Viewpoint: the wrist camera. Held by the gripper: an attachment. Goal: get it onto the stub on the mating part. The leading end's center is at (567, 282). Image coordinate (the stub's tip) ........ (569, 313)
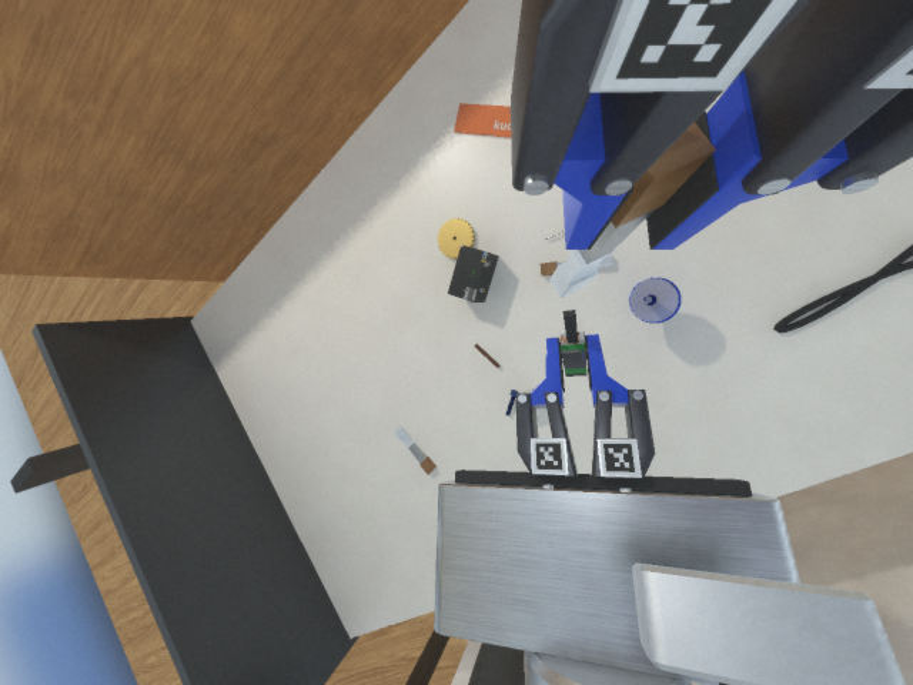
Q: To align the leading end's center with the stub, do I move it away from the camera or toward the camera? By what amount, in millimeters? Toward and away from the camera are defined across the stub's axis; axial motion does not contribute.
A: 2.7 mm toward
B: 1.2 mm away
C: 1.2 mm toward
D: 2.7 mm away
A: A
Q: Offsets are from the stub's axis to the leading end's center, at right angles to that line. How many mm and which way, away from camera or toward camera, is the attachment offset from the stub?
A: 2.7 mm away from the camera.
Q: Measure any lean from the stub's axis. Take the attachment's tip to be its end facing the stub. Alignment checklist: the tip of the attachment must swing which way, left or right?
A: right
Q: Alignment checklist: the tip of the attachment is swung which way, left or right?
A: left
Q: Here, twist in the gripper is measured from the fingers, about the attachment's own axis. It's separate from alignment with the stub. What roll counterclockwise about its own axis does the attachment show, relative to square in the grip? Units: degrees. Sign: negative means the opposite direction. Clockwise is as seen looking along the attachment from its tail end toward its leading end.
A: +27
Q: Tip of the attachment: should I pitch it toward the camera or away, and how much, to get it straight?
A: Toward, 13°
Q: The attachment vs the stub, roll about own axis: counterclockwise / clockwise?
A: counterclockwise
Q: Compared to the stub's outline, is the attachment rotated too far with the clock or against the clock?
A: against
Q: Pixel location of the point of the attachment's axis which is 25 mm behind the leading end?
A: (586, 258)
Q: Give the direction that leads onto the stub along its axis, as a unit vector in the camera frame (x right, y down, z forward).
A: [0.31, 0.42, 0.85]
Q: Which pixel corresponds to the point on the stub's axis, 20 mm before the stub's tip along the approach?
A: (567, 291)
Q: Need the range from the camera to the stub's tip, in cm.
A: 17.5 cm
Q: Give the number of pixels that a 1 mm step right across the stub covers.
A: 2.2
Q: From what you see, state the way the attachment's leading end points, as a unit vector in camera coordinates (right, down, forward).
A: [0.03, 0.22, 0.98]
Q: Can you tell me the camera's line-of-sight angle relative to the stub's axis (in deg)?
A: 27
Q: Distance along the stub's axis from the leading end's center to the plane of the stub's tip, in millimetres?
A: 22.9 mm
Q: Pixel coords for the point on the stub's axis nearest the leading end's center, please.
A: (566, 288)
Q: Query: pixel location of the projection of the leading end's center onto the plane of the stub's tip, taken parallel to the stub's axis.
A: (570, 308)
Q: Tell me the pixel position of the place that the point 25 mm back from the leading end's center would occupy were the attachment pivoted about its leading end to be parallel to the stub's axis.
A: (564, 246)
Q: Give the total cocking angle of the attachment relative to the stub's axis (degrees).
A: 21
